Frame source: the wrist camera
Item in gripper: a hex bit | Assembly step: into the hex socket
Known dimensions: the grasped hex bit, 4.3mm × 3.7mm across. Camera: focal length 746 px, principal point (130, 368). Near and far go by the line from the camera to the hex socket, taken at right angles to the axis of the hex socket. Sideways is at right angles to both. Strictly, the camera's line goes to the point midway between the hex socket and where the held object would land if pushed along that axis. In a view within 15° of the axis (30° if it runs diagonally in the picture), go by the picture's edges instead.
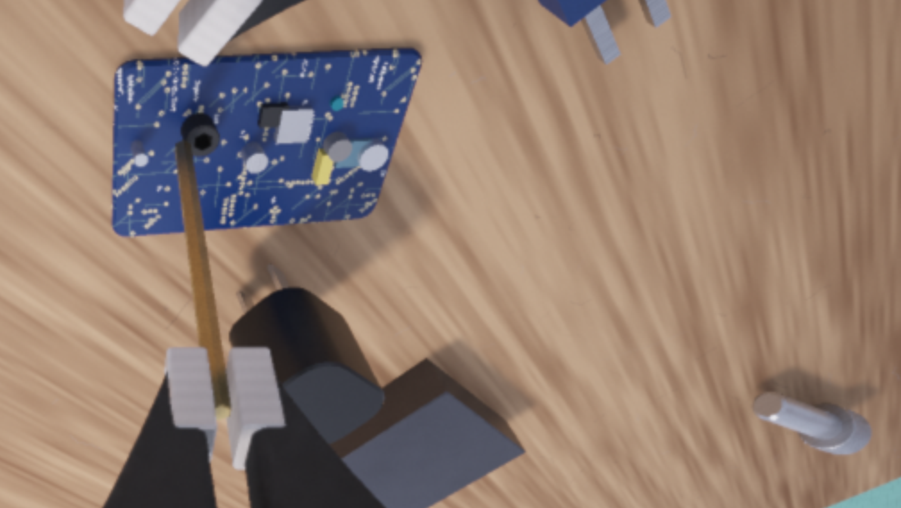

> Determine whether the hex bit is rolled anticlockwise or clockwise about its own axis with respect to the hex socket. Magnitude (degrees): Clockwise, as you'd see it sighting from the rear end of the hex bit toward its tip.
Unclear from this view: probably between 21 degrees clockwise and 7 degrees anticlockwise. I'd look again from closer, or from another side.

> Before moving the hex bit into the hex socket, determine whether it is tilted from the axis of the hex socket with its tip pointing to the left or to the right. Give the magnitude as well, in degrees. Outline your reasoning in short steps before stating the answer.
Tip at (182, 147)
50 mm back along its center line: (202, 286)
If it were straight, that would be at (237, 284)
The difference has a component of 33.4 px to the left
At about 5.25 px/mm, that's 33.4 / 5.25 = 6.4 mm
Its rear end leans asin(6.4 / 50) = 7° that way, so its tip points to the right
Answer: Right, 7 degrees

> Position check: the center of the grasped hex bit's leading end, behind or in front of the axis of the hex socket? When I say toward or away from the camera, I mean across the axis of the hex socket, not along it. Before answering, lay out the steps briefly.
Tip at (182, 147), hex socket at (203, 142)
Gap along the axis ≈ 1.4 mm
Pushed straight in, it lands at (181, 143)
Its miss has a component of 7.6 px toward the viewer
Scale that way ≈ 3.58 px/mm
Offset = 7.6 / 3.58 = 2.1 mm
Answer: In front
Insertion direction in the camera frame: [-0.17, -0.73, 0.67]
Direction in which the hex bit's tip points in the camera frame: [-0.03, -0.74, 0.67]
